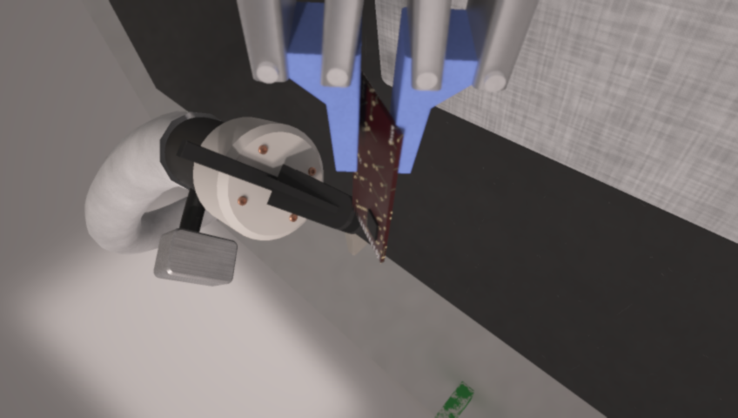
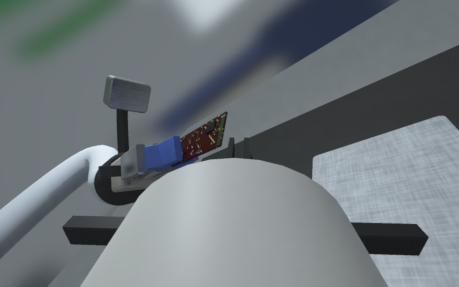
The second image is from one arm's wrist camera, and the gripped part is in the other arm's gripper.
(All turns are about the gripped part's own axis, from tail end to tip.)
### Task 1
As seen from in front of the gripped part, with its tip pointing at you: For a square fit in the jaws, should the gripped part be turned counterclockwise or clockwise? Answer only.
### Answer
Counterclockwise
